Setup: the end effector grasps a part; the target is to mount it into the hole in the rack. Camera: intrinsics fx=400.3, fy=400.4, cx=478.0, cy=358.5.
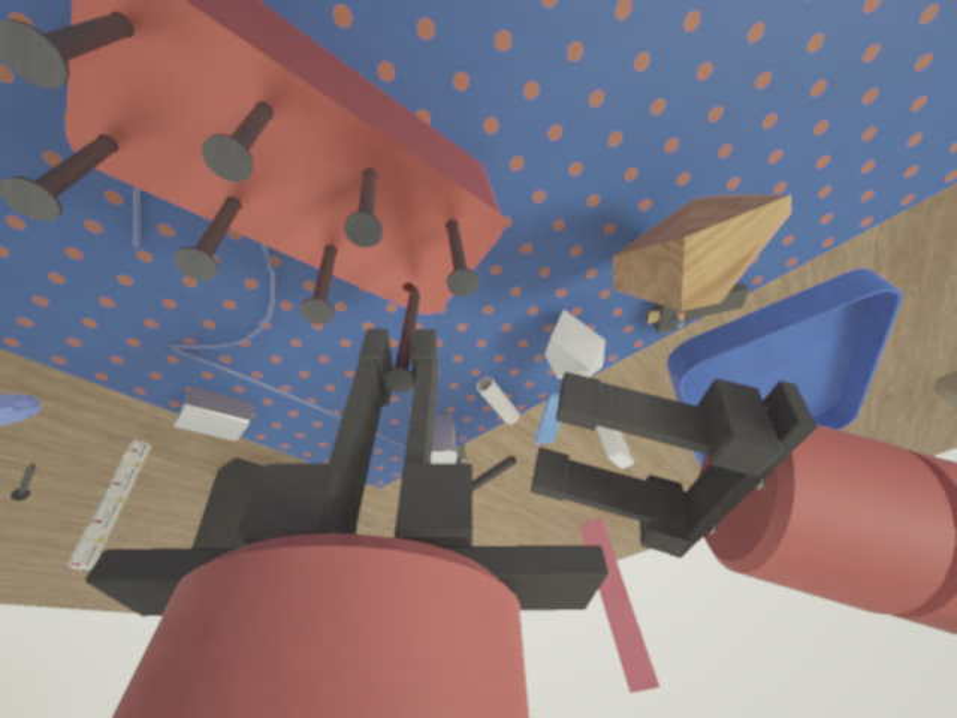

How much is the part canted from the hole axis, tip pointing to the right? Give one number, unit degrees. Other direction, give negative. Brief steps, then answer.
Tip at x=416, y=286
50 mm back along its center line: x=401, y=368
If it were straight, that would be at x=420, y=377
The difference has a component of 18.5 px to the left
At about 3.11 px/mm, that's 18.5 / 3.11 = 5.9 mm
Its tail end leans asin(5.9 / 50) = 7° that way, so its tip points to the right
Final answer: 7
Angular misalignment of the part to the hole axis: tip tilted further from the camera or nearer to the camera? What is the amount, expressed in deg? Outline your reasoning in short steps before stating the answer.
Tip at x=416, y=286
50 mm back along its center line: x=401, y=368
If it were straight, that would be at x=420, y=377
The difference has a component of 8.5 px nearer to the camera
At about 2.04 px/mm, that's 8.5 / 2.04 = 4.2 mm
Its tail end leans asin(4.2 / 50) = 5° that way, so its tip points further from the camera
Final answer: 5° further
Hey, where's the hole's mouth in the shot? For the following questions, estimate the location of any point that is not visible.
x=408, y=287
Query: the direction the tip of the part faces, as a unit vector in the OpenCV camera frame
[-0.02, -0.66, 0.75]
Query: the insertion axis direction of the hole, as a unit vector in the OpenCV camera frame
[-0.13, -0.72, 0.68]
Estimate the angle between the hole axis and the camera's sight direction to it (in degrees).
36
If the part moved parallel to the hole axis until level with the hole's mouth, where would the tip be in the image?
x=416, y=282
